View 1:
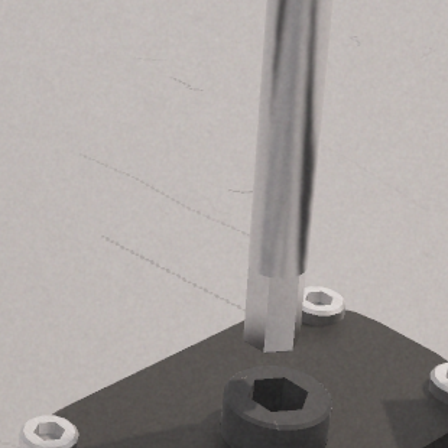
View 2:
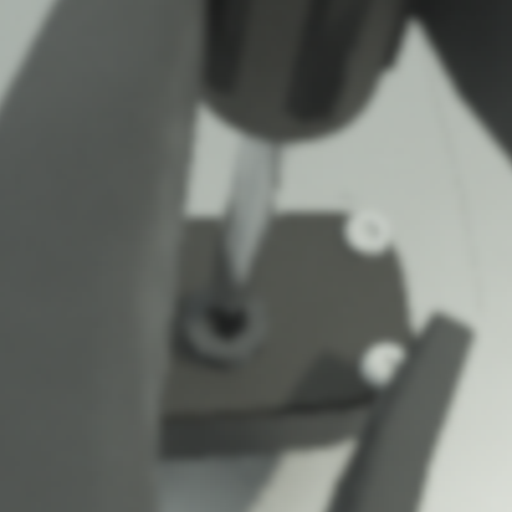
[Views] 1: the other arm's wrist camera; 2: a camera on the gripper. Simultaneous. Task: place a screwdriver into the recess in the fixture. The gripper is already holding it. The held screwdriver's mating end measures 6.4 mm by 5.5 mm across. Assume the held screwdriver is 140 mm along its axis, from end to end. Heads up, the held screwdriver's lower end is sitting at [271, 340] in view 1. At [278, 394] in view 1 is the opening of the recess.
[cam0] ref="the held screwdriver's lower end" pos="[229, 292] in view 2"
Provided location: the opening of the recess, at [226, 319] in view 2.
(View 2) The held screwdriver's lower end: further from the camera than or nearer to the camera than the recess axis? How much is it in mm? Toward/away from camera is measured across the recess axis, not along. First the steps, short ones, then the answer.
View 2: tip at [229, 292], recess at [226, 319]
View 1: tip at [271, 340], recess at [278, 394]
Let g be the gap along the axis, d the offset away from view 2's camera, and s the offset to the right in view 2
s ≈ -0.7 mm
In view 2 it looks 3.8 mm out along the axis: 0.34 g + 0.94 d = 3.8
In view 1 it looks 5.8 mm out along the axis: 0.81 g + 0.5 d + 0.31 s = 5.8
Solving: g = 6.4 mm, d = 1.7 mm
Final answer: Further, 1.7 mm
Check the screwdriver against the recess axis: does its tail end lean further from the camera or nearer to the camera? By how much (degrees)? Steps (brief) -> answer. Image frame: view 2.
Tip at [229, 292]
50 mm back along its center line: [268, 123]
If it were straight, that would be at [272, 140]
The difference has a component of 15.8 px further from the camera
At about 7.92 px/mm, that's 15.8 / 7.92 = 2.0 mm
Its tail end leans asin(2.0 / 50) = 2° that way, so its tip points nearer to the camera
Final answer: Further, 2°
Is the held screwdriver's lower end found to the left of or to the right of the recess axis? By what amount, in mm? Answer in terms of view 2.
Left, 0.7 mm
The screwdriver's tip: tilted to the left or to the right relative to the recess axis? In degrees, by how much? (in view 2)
Right, 1°
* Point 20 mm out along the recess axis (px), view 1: [298, 243]
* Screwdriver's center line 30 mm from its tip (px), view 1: [292, 93]
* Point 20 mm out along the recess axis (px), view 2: [241, 270]
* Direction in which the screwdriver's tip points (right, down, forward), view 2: [0.00, 0.60, 0.80]
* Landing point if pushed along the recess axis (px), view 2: [225, 307]
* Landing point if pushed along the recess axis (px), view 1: [265, 386]
